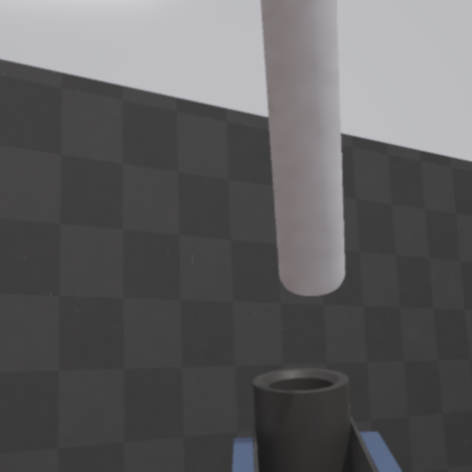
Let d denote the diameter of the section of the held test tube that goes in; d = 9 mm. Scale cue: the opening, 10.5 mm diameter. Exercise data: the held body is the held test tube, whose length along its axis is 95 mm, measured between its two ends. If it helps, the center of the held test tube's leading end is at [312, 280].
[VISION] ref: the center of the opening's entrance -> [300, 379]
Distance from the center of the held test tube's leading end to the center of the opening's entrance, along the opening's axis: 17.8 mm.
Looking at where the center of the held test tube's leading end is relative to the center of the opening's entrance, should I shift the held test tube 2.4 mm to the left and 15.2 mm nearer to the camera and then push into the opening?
No. That move goes the wrong way. Tilt the held test tube's back end 23° further from the camera, pivoting on its tip. Move the held test tube 2.4 mm to the left and 15.2 mm further from the camera. Then slide it straight in.
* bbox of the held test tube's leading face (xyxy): [283, 265, 341, 295]
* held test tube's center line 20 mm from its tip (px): [305, 146]
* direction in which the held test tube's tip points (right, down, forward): [0.08, 0.90, 0.42]
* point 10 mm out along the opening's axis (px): [297, 317]
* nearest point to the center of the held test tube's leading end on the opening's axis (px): [295, 267]
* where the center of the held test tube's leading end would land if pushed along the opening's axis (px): [318, 407]
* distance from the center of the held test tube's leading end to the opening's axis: 15.4 mm
